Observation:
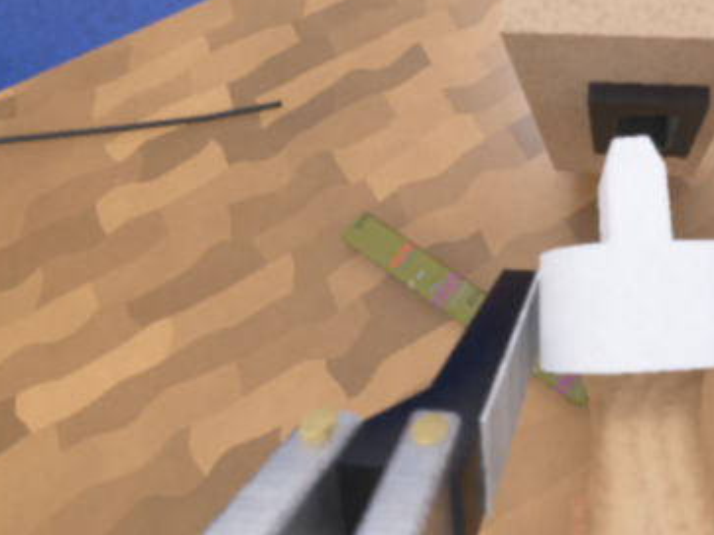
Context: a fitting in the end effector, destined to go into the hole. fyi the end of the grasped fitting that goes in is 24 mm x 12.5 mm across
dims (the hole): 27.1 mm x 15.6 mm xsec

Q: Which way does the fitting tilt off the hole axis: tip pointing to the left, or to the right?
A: Left
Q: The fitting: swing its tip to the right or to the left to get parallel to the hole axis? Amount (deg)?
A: 5° right
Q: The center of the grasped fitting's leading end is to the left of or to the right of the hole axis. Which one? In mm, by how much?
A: 4 mm left
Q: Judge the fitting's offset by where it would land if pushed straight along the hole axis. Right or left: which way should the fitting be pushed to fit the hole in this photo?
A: It should be pushed to the right.
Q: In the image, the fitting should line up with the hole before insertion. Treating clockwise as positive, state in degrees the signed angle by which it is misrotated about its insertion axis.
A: +8°
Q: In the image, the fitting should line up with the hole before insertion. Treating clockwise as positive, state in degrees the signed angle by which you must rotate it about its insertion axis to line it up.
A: -8°
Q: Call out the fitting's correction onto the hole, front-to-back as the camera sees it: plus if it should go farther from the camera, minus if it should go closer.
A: +19 mm
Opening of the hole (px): (643, 133)
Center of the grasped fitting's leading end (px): (626, 147)
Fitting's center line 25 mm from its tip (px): (633, 254)
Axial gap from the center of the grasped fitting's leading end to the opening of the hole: 11 mm
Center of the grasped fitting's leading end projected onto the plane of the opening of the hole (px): (628, 105)
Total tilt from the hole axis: 5°
